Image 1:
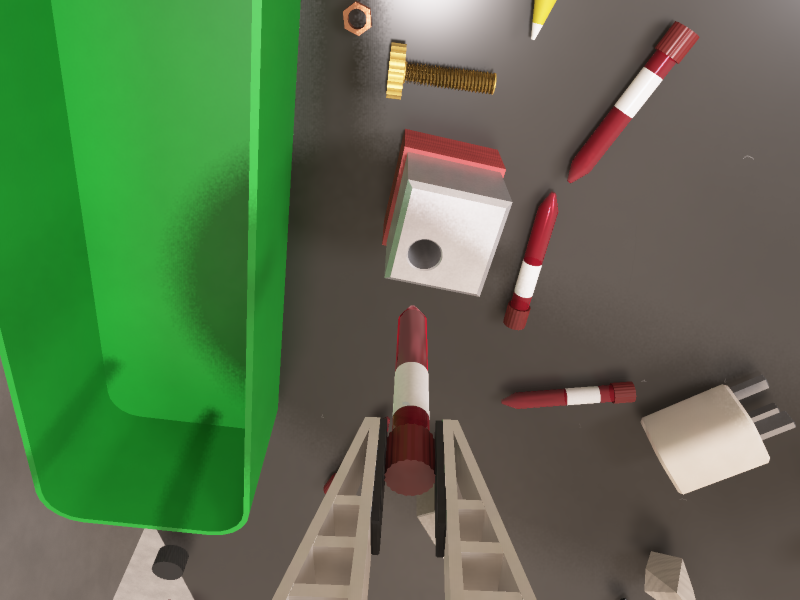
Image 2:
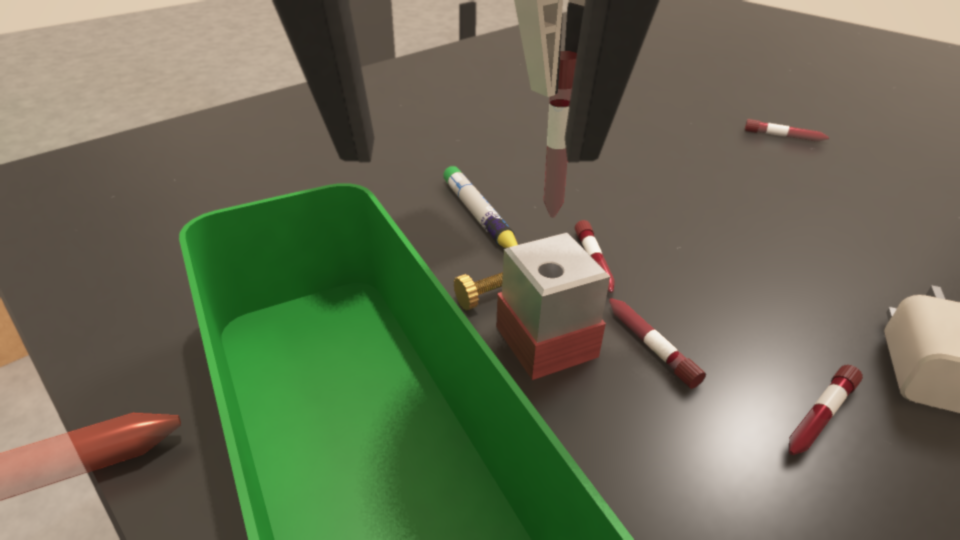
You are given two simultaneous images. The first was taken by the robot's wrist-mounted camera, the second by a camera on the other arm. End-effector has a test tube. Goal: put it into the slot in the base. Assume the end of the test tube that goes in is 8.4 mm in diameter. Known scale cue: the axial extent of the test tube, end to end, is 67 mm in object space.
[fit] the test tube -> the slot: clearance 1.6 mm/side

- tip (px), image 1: [412, 308]
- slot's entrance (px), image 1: [424, 255]
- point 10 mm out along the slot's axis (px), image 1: [425, 269]
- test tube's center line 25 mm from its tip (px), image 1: [411, 357]
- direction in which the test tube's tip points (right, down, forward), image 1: [0.02, -0.50, 0.87]
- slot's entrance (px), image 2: [550, 269]
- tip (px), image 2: [552, 216]
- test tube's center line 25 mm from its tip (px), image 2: [556, 162]
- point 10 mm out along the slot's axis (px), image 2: [552, 252]
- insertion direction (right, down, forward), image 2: [-0.02, 0.79, 0.61]
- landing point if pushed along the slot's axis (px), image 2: [546, 274]
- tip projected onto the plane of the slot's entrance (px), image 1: [411, 259]

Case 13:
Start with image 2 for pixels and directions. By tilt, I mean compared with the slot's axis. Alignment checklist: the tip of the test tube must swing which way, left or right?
left

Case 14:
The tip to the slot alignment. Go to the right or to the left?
right

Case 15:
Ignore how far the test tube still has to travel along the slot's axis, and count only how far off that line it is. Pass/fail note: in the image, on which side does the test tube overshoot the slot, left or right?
Left

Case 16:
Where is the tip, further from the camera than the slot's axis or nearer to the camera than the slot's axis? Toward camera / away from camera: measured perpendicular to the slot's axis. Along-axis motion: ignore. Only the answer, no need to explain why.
nearer

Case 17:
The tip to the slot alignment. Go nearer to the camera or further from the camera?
further
